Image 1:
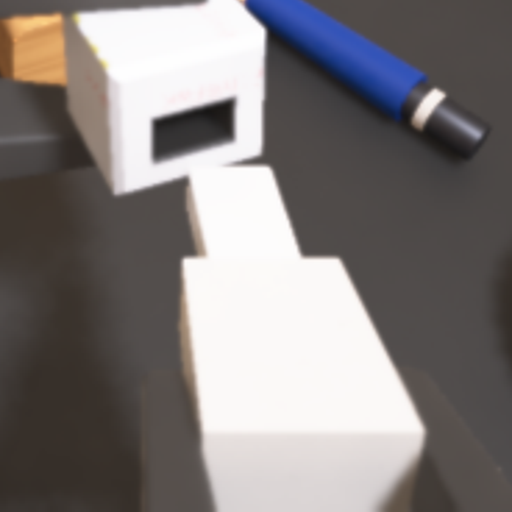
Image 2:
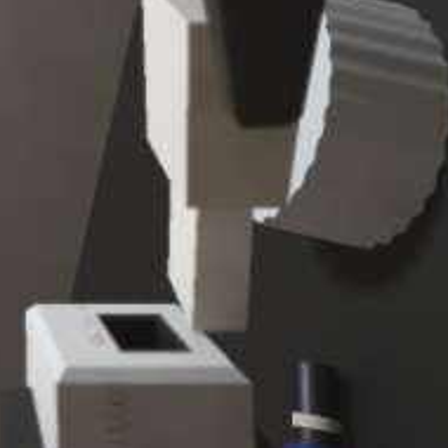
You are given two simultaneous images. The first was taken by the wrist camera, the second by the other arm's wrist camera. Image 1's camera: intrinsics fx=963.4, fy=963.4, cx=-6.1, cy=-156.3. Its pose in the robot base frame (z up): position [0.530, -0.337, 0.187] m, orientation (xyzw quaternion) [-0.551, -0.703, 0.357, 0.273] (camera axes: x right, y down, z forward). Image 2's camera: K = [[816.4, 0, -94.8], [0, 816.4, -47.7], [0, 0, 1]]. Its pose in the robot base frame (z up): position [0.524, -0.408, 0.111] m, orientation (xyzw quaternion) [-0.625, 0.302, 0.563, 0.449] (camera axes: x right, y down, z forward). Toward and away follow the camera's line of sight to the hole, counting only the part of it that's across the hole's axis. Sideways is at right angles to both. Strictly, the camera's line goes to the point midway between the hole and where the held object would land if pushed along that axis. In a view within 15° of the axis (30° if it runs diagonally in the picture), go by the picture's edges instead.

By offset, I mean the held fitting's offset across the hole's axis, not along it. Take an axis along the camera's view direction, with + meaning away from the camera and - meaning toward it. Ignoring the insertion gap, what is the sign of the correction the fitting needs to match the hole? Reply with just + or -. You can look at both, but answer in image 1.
-

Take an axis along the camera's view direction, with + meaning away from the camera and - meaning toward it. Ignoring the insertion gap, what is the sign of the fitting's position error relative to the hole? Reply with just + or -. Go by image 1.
+

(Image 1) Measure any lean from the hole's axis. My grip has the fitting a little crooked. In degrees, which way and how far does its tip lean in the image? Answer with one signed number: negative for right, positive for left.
-14°

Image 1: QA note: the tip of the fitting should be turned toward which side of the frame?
Left

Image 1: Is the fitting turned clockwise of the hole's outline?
Yes.

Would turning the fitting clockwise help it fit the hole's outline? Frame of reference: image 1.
No.

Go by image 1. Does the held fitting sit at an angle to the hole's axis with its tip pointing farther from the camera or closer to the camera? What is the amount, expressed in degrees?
10 degrees farther

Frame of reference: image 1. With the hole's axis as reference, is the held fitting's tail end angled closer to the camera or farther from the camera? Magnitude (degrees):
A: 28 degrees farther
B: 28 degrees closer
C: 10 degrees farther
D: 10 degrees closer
D
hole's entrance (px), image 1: (194, 130)
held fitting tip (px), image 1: (227, 185)
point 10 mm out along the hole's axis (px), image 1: (229, 180)
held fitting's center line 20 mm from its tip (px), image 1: (259, 300)
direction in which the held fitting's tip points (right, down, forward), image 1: [0.03, -0.38, 0.92]
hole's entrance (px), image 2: (141, 331)
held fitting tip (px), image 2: (205, 304)
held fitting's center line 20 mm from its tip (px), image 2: (211, 162)
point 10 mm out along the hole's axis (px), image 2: (139, 249)
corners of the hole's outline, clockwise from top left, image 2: (101, 315), (156, 315), (186, 350), (124, 350)
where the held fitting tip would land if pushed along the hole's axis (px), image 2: (205, 319)
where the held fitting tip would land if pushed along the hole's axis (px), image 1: (220, 175)
